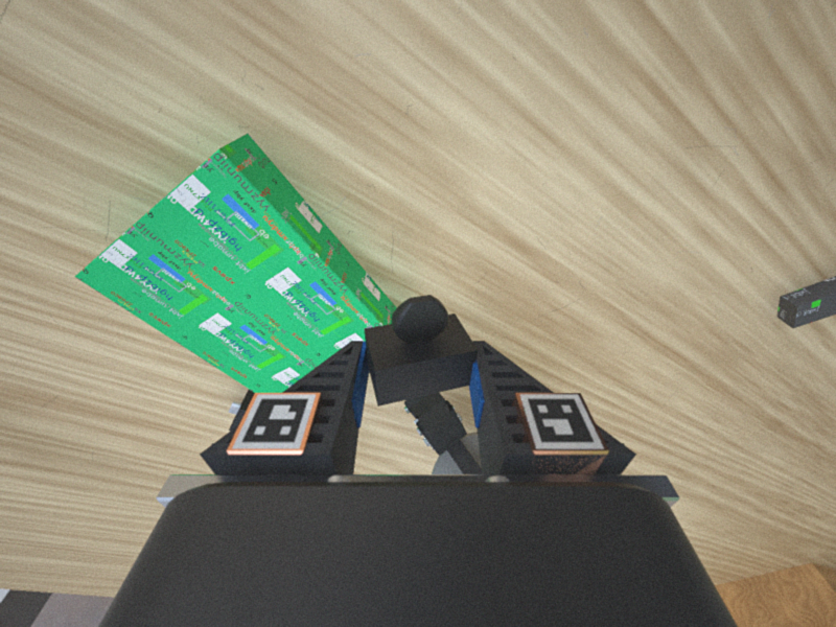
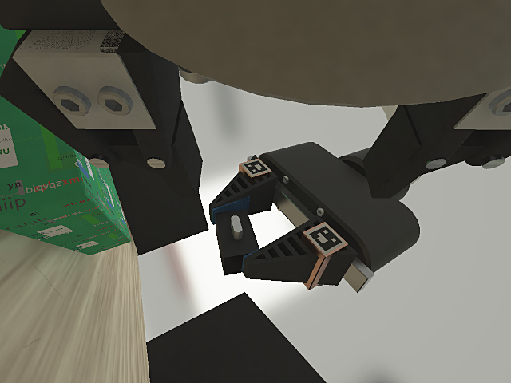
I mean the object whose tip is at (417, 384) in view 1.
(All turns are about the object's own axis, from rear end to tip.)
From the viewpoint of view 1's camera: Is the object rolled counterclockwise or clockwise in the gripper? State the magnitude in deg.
17.0° counterclockwise
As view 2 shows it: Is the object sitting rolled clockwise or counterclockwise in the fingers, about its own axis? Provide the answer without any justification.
clockwise
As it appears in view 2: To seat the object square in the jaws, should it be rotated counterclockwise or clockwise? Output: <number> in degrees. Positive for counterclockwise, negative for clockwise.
17.0
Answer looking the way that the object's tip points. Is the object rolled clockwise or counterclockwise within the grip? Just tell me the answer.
counterclockwise
